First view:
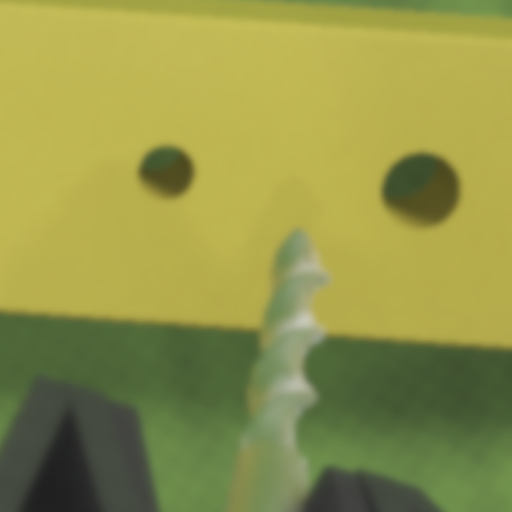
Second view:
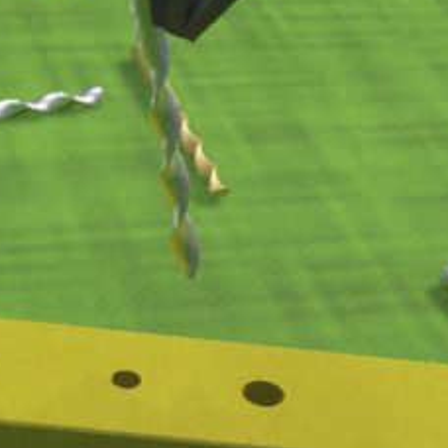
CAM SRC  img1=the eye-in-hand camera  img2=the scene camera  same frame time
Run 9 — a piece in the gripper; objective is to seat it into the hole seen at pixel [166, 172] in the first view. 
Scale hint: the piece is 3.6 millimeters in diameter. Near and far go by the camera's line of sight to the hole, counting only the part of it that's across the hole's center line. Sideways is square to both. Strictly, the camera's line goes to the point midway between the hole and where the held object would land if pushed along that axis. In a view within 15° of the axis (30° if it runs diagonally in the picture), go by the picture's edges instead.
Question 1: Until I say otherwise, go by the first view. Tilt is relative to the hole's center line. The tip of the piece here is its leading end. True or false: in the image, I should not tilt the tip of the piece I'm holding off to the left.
False
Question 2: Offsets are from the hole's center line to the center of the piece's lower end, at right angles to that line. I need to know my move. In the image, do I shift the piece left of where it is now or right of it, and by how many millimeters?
Left of it, 6 mm
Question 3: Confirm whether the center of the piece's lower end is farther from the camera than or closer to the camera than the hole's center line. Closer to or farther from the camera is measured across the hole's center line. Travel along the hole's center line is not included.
Farther
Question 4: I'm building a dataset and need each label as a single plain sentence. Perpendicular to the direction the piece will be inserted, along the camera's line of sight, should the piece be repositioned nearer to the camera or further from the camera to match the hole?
It should be repositioned nearer to the camera.
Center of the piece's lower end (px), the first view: (303, 255)
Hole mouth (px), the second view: (126, 379)
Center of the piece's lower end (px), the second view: (188, 271)
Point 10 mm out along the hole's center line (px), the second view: (132, 316)
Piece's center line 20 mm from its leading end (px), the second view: (167, 132)
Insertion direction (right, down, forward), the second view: [-0.10, 0.83, 0.55]
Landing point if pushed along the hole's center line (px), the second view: (175, 382)
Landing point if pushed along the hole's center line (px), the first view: (258, 173)
